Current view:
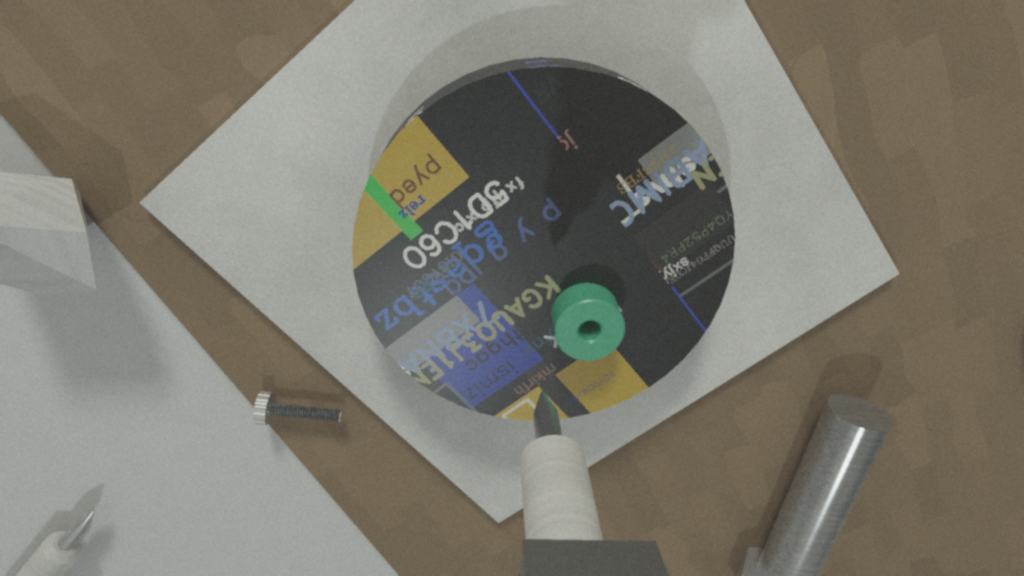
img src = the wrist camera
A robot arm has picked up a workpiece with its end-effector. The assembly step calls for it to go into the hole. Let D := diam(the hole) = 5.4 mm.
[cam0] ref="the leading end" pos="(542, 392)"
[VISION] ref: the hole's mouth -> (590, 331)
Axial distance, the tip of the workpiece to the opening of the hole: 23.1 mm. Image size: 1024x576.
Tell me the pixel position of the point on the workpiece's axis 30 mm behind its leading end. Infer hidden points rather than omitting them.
(558, 500)
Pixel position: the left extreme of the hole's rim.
(579, 334)
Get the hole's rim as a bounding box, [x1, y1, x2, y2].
[578, 321, 601, 341]
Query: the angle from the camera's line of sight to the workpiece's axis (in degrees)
36°
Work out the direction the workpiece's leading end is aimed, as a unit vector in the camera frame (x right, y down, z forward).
[-0.04, -0.44, 0.90]
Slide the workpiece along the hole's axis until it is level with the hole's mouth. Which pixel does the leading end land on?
(534, 335)
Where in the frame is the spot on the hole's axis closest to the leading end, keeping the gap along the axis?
(607, 388)
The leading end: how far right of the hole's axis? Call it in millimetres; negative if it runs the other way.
-13.1
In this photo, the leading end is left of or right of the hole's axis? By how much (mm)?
Left, 13.1 mm
